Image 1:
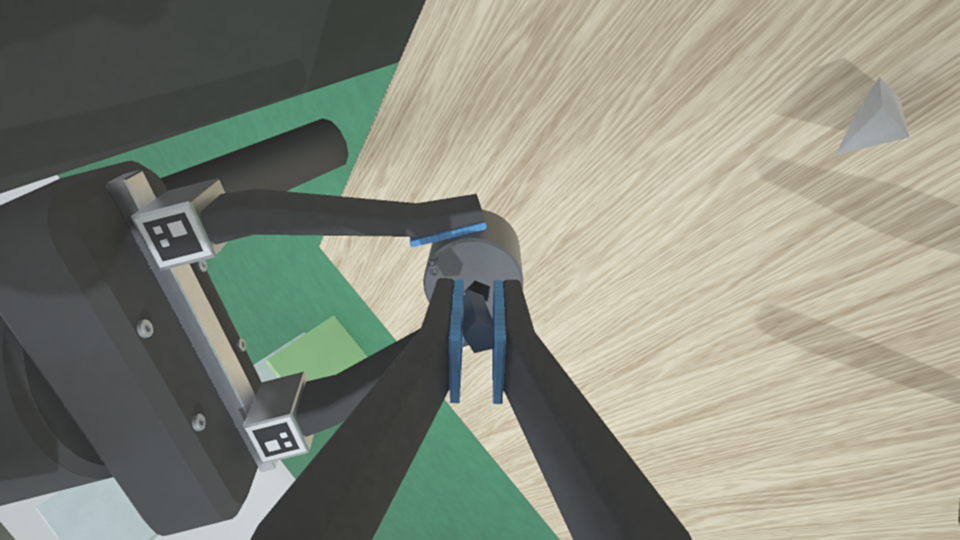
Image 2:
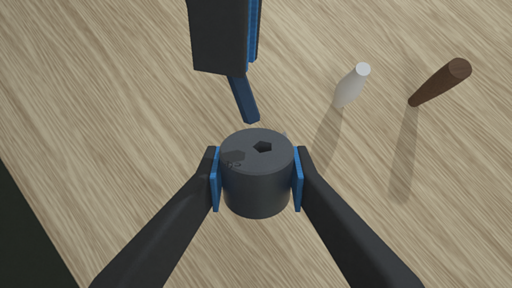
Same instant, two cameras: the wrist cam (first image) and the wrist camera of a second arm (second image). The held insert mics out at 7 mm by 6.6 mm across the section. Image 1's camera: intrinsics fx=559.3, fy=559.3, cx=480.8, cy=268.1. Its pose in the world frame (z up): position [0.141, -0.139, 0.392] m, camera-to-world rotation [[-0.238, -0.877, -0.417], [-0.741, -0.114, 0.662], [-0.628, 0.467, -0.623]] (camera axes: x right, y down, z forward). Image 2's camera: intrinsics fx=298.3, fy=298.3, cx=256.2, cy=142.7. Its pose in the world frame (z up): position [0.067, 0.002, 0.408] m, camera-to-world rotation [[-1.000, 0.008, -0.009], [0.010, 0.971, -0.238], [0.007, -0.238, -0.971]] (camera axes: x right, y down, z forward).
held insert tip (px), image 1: [472, 302]
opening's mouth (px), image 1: [477, 292]
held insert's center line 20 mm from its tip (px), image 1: [475, 315]
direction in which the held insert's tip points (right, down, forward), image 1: [-0.06, -0.11, 0.99]
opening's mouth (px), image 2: [263, 146]
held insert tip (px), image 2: [253, 120]
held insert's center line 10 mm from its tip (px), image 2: [244, 96]
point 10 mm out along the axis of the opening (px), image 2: [263, 126]
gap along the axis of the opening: 12.8 mm
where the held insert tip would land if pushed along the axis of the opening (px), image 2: [253, 147]
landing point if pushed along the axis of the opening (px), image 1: [473, 281]

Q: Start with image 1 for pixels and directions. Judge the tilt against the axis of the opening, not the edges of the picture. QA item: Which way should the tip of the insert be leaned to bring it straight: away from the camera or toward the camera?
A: The tip should be leaned 19.8° toward the camera.

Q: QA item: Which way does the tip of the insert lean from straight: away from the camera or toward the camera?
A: The tip leans 19.8° away from the camera.

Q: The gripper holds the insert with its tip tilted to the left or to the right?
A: The tip is tilted to the left.

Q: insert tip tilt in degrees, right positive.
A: -3.3

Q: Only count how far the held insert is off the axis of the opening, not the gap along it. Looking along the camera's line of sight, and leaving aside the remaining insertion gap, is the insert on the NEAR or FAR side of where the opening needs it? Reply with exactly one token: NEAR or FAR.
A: NEAR

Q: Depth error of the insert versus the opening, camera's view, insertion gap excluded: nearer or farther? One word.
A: nearer

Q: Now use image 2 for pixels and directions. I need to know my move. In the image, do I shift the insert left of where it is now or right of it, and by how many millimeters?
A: Right of it, 4.0 mm

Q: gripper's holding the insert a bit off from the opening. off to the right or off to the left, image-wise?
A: to the left

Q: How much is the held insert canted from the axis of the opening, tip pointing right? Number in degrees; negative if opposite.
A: 18.0
